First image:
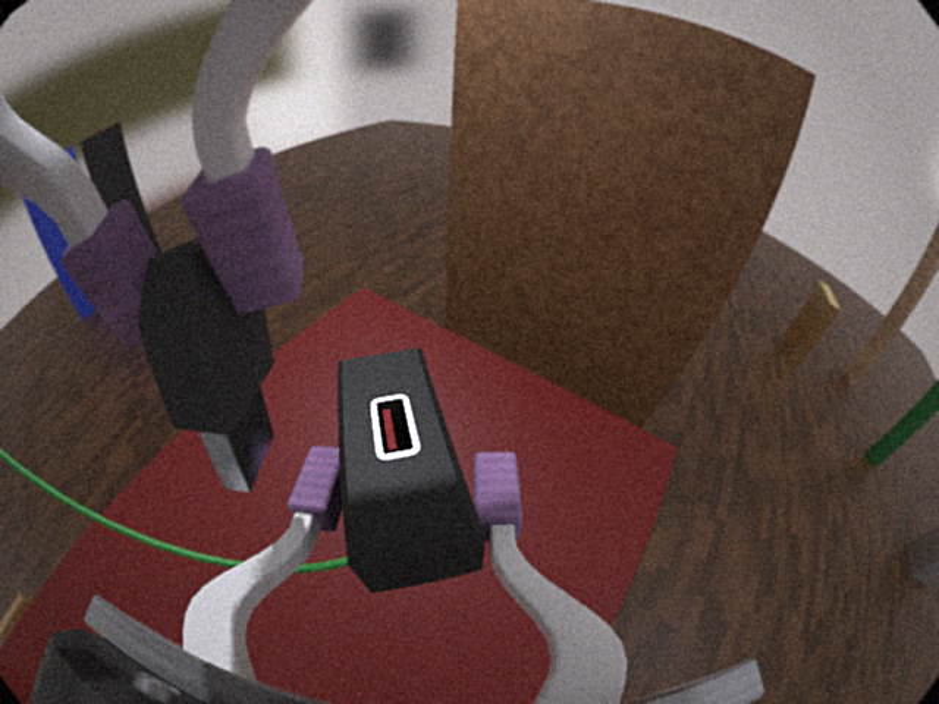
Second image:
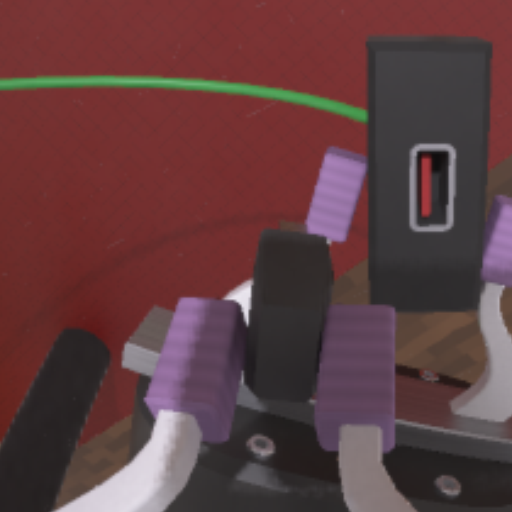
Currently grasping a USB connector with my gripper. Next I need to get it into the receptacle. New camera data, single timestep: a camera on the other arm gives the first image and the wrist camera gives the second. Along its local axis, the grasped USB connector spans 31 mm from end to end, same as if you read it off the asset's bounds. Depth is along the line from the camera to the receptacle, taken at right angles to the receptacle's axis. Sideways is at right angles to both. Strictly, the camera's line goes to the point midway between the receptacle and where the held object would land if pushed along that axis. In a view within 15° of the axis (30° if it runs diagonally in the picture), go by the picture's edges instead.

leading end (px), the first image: (250,461)
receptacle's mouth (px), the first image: (393,424)
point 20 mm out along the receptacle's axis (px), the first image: (375,325)
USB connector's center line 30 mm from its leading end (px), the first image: (197,255)
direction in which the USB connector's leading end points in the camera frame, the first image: [-0.09, 0.88, 0.47]
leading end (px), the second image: (288,259)
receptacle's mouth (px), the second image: (432,188)
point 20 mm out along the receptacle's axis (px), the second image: (448,239)
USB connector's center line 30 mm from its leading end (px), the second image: (286,350)
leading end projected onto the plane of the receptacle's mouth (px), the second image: (293,242)
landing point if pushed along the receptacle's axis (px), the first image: (267,485)

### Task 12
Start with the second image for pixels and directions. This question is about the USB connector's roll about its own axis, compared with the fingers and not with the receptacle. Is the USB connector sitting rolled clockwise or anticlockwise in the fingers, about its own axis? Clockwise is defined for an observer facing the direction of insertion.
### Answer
clockwise

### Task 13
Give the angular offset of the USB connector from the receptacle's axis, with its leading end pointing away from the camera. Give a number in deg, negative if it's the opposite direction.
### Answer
+7

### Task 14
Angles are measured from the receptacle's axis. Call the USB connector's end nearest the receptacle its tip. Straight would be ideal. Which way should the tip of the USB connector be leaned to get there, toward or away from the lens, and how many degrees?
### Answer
Toward the lens, 7°

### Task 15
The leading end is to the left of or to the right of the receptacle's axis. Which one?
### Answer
left

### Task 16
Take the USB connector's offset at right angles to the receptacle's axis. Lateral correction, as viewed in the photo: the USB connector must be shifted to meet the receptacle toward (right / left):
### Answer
Right

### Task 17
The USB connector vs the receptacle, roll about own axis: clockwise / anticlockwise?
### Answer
clockwise

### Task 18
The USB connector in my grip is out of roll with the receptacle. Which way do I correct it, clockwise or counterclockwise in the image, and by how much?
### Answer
Counterclockwise, by 10°.

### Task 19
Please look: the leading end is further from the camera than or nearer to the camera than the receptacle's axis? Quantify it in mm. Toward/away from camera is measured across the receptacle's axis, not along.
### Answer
further, 10 mm

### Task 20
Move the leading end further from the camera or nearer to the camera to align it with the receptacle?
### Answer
nearer
